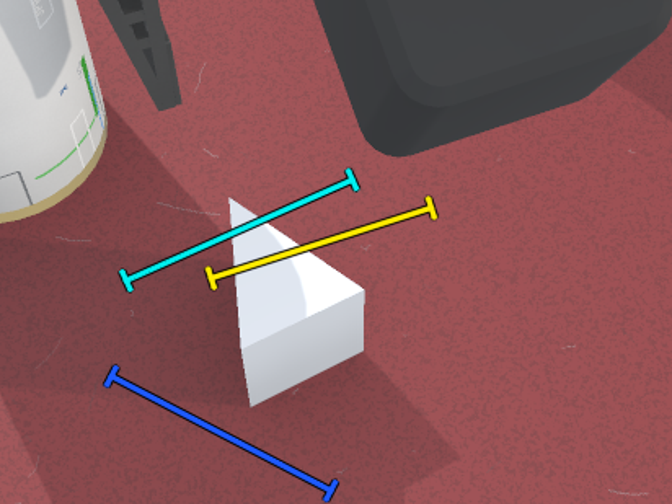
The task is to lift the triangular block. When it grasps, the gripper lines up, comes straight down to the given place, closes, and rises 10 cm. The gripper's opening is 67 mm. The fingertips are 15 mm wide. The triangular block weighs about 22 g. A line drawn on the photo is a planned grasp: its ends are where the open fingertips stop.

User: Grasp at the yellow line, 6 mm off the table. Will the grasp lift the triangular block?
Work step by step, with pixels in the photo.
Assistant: Open fingertips: (211, 278) and (431, 207)
Way in: clear.
The fingers overlap it by 28 mm from their tips.
Width at the pads: 7 mm
Once gripped, the pads press on it about 20° from head-on.
Weight: about 22 g
Center of mass: (281, 309), 21 mm horizontally from the middle of where it's gripped
The pads can hold that.
Answer: Yes
